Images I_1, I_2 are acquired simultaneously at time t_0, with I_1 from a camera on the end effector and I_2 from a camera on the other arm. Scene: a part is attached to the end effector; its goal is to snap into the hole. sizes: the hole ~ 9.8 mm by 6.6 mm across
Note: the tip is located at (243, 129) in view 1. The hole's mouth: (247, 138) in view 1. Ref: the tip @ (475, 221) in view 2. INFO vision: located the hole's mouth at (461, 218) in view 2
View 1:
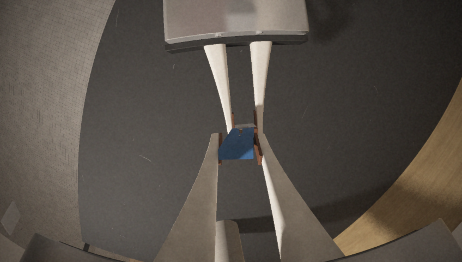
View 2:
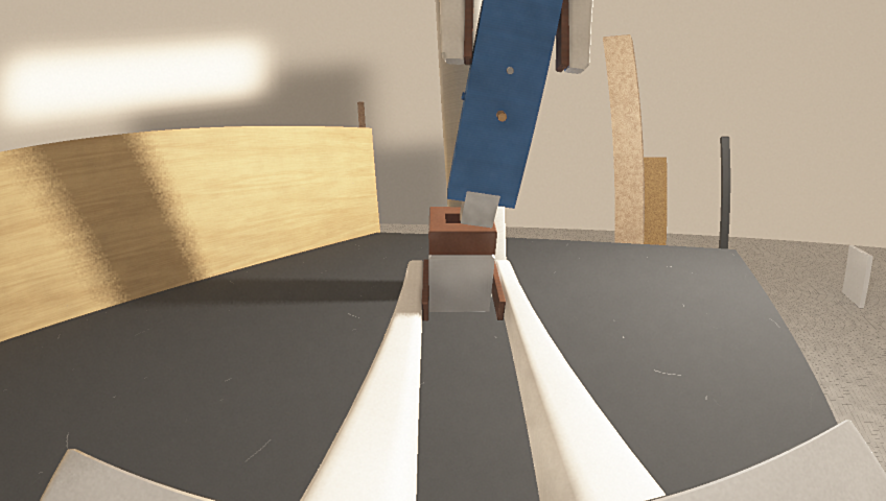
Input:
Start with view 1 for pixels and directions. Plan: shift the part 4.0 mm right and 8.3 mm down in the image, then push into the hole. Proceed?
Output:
No. Swing the part's back end 8° right, pivoting on its tip. Then make that move, and slide it straight in.
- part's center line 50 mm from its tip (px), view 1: (239, 143)
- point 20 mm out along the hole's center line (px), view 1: (250, 143)
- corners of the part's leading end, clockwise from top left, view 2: (460, 214), (489, 218), (491, 227), (461, 223)
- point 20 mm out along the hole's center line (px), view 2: (464, 154)
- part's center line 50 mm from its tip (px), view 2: (514, 36)
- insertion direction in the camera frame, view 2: [-0.01, 0.84, 0.54]
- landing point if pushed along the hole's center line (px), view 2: (475, 232)
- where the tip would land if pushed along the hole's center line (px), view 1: (243, 129)
